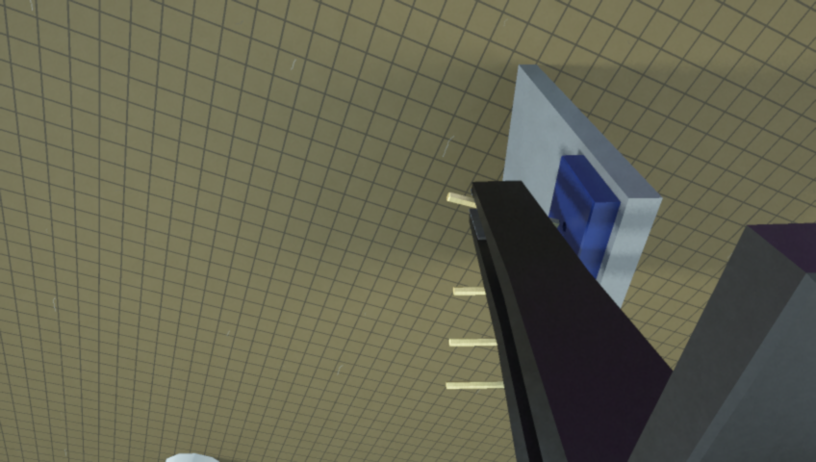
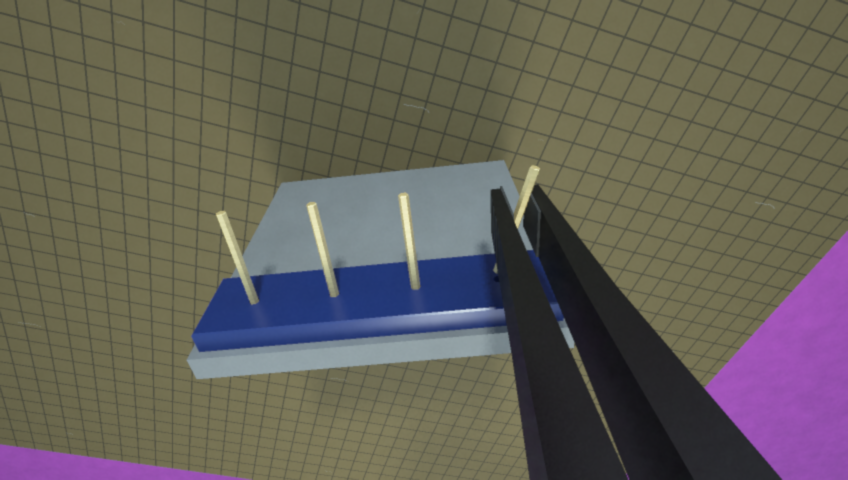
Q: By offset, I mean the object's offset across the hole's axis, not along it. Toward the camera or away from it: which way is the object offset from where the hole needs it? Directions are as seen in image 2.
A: Away
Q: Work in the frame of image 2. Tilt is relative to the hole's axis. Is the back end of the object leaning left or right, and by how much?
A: Right, 17°
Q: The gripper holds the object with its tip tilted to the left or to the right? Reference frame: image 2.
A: The tip is tilted to the left.
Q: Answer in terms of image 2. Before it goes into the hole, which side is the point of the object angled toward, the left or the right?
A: It's angled toward the left.
